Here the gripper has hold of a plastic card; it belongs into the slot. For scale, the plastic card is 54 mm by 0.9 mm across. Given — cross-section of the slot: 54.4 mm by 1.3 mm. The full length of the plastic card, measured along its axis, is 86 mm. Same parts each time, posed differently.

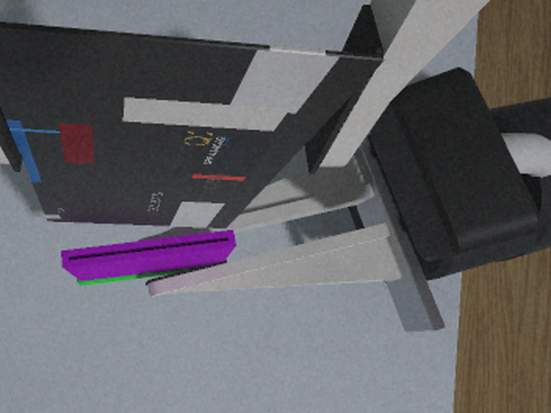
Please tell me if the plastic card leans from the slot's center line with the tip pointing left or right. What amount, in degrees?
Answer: 7° left
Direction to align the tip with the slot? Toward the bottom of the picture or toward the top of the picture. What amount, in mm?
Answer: 4.1 mm down
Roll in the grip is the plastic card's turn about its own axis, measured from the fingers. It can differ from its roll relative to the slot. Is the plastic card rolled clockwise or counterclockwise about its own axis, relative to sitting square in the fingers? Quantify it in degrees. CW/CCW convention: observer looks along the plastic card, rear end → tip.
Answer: 0°
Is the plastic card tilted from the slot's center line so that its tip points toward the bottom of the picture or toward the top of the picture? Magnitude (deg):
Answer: 2° down
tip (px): (138, 223)
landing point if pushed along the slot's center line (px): (141, 236)

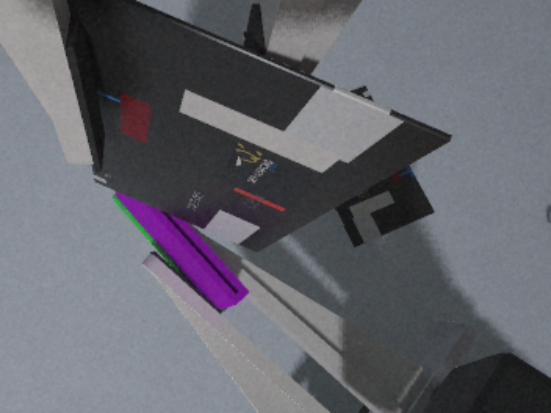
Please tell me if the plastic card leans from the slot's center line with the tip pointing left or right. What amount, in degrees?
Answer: 3° left
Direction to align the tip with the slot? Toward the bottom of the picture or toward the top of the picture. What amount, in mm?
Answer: 2.4 mm down
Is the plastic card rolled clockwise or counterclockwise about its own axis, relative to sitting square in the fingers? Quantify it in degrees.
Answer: 23° clockwise
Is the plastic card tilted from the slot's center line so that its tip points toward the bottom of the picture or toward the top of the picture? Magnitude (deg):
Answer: 1° up
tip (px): (176, 215)
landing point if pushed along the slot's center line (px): (175, 218)

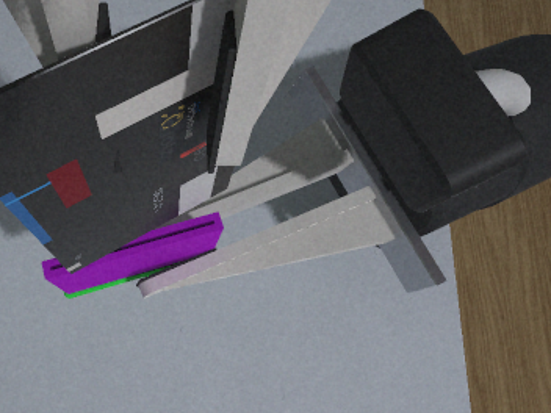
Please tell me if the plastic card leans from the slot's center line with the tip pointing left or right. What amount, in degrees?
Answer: 0°
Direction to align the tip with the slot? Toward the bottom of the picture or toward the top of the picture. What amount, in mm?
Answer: 2.7 mm down
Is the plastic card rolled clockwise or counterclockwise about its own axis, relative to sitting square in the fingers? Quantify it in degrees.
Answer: 30° counterclockwise
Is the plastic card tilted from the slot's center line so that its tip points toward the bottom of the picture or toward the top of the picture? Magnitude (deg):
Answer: 2° down
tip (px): (151, 229)
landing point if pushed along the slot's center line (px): (151, 236)

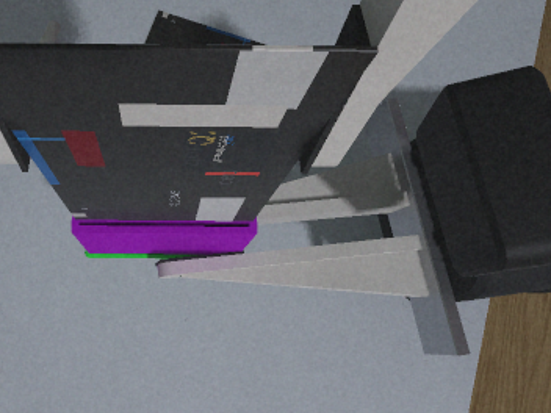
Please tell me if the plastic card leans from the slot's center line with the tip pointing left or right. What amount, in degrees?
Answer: 0°
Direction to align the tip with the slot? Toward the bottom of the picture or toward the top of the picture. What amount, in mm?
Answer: 0.0 mm
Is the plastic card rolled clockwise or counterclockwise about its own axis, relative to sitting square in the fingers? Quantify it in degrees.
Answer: 0°
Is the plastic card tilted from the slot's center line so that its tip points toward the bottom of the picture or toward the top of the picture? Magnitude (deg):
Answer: 0°
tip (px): (164, 219)
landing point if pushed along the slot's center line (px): (164, 224)

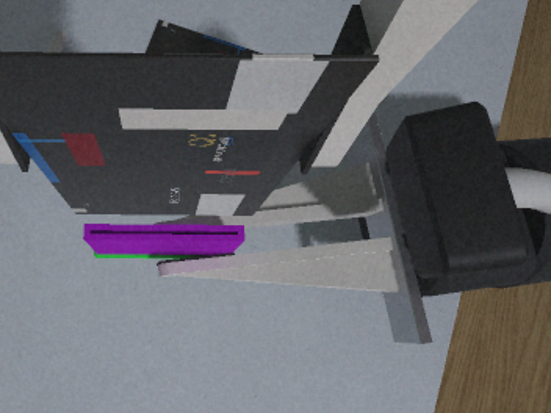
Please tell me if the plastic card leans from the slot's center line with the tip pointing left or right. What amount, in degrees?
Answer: 0°
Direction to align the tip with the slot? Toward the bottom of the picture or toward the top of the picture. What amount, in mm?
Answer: 0.1 mm down
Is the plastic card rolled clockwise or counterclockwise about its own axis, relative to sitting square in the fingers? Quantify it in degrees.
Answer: 0°
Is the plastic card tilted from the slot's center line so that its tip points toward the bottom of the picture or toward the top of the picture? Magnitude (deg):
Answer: 0°
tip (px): (164, 213)
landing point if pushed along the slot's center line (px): (164, 232)

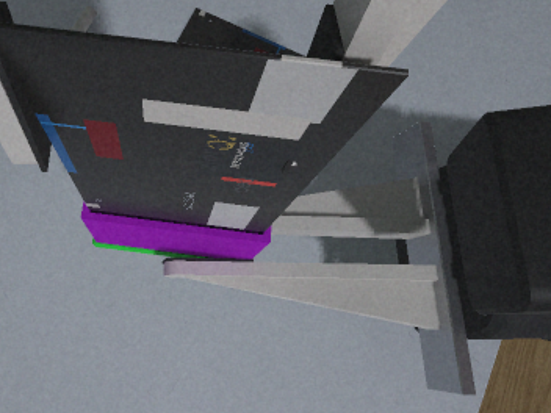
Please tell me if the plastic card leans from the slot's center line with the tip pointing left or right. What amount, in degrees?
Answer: 0°
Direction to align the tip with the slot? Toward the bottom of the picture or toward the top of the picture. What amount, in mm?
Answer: 0.1 mm down
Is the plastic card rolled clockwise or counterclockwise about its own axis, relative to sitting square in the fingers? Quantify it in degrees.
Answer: 7° clockwise
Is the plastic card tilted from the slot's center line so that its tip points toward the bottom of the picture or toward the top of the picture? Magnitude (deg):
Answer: 0°
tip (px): (176, 219)
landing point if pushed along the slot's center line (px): (176, 221)

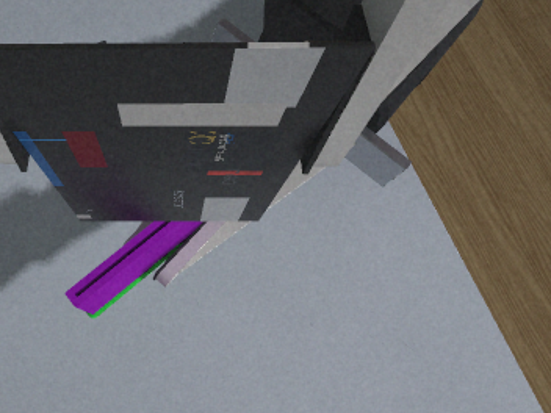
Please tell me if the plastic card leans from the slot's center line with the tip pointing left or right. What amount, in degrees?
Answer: 1° right
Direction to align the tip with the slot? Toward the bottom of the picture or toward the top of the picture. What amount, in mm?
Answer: 4.3 mm down
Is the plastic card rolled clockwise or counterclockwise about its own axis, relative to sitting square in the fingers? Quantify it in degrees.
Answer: 0°
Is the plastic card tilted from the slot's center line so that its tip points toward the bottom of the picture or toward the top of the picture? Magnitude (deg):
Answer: 0°
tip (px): (169, 220)
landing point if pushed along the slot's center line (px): (168, 228)

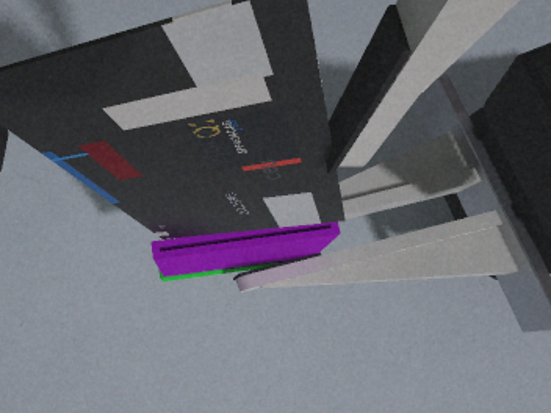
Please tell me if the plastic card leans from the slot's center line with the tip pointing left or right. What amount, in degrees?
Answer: 18° right
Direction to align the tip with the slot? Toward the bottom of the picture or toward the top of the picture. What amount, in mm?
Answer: 0.0 mm
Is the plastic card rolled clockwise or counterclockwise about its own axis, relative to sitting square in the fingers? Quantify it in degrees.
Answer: 1° clockwise
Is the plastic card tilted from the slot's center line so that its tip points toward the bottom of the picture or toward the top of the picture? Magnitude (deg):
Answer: 4° down
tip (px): (247, 229)
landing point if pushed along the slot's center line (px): (244, 237)
